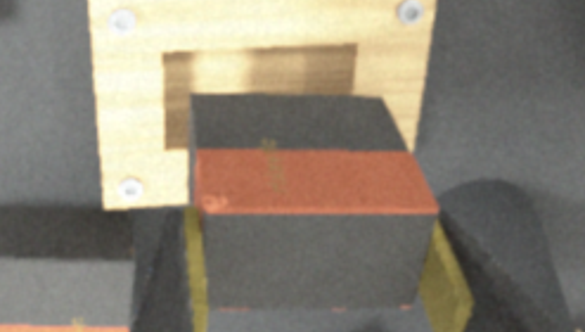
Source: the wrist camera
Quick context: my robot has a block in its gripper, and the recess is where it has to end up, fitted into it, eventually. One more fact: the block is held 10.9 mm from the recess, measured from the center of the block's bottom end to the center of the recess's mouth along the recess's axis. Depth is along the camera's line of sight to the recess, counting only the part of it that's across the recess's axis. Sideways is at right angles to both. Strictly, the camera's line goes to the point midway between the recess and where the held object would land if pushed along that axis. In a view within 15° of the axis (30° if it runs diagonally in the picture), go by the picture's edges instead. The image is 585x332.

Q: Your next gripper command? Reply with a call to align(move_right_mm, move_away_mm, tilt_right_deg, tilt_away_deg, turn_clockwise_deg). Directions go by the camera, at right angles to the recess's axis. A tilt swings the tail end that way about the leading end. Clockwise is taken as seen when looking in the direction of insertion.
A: align(-1.3, -3.4, 3, 3, -2)
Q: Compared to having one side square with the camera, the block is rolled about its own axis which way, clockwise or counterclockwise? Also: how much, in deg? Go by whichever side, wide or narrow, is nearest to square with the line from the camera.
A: 19° clockwise
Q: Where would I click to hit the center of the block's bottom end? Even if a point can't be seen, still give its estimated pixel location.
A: [282, 139]
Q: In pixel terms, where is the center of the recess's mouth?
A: [259, 97]
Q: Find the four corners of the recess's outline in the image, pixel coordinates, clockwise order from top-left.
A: [161, 51], [358, 42], [347, 140], [163, 151]
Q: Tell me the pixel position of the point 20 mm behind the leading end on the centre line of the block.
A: [300, 201]
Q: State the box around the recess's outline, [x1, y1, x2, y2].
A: [161, 42, 358, 151]
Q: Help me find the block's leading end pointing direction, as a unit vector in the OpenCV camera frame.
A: [0.00, -0.60, 0.80]
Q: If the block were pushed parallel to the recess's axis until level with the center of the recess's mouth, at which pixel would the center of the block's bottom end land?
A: [271, 109]
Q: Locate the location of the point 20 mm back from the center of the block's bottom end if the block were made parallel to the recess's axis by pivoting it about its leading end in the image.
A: [306, 203]
